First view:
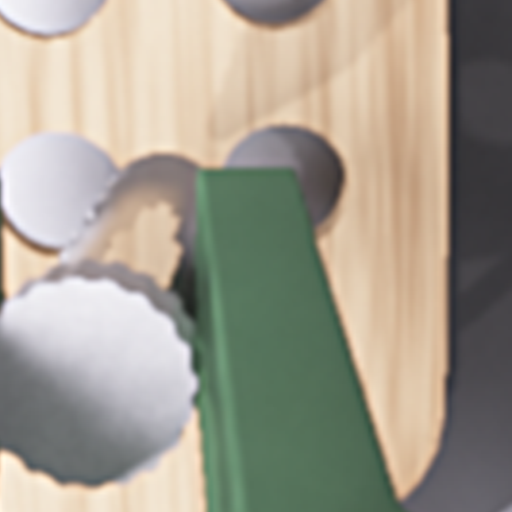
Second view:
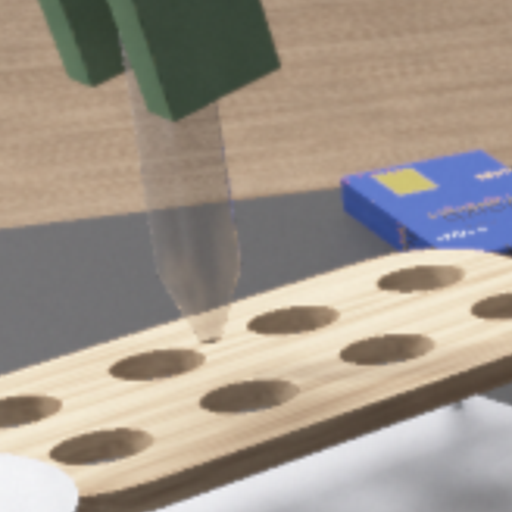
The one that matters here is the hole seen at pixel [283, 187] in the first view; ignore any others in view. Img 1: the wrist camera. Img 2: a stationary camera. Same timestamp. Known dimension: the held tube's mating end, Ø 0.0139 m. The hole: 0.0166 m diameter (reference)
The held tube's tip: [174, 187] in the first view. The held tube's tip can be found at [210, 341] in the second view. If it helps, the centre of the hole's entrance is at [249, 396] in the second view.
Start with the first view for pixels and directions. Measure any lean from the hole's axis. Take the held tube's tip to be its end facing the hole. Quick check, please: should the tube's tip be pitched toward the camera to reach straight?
Yes
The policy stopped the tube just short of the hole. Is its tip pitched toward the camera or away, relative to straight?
Its tip is pitched away from the camera.
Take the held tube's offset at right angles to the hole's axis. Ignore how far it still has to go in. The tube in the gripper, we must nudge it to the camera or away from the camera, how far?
Away from the camera, 2.6 mm.
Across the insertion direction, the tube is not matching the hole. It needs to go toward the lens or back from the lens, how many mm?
Back from the lens, 2.6 mm.
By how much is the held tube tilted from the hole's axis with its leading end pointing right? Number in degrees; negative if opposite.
4
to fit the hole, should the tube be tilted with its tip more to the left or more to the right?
left
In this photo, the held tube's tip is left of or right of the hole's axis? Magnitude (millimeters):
left, 13.4 mm
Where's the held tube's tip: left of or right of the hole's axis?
left
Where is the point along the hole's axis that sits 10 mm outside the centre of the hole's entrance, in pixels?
[287, 211]
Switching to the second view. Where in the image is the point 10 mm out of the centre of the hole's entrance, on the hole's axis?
[239, 339]
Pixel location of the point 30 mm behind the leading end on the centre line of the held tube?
[183, 164]
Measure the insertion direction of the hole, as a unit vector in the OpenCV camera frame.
[0.06, 0.91, 0.40]
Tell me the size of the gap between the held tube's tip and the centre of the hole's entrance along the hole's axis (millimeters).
6.3 mm
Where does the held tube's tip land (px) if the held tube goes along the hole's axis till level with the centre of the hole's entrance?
[216, 376]
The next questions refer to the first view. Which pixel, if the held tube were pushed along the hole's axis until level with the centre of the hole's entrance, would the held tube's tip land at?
[175, 173]
